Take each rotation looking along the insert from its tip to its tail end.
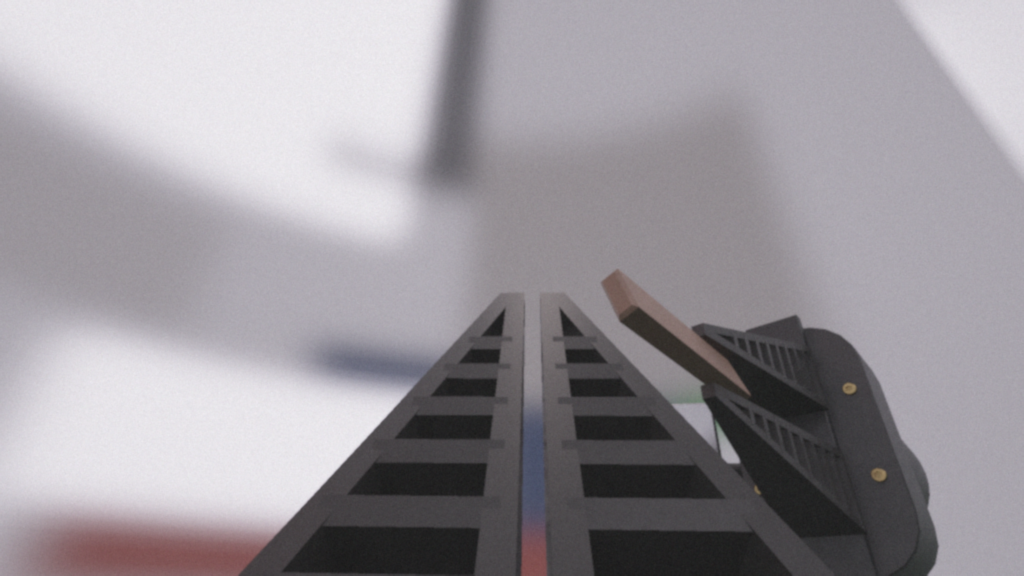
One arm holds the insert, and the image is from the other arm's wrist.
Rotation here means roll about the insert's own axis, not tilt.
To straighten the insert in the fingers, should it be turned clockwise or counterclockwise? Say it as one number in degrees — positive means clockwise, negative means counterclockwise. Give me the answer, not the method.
20
